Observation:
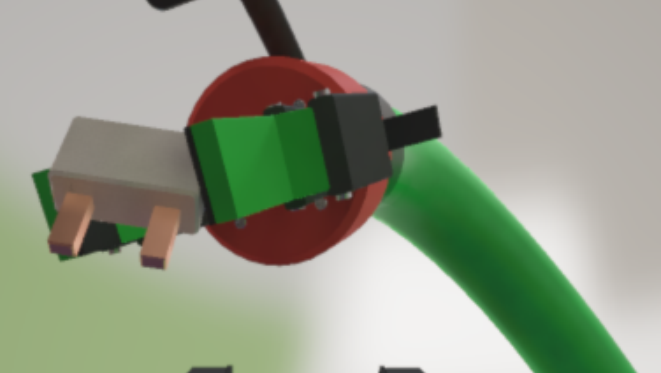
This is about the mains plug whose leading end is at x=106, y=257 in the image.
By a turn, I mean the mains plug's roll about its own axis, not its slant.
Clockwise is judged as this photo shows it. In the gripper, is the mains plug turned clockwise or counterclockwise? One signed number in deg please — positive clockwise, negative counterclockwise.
27

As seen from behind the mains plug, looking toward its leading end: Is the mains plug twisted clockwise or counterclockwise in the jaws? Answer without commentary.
Counterclockwise
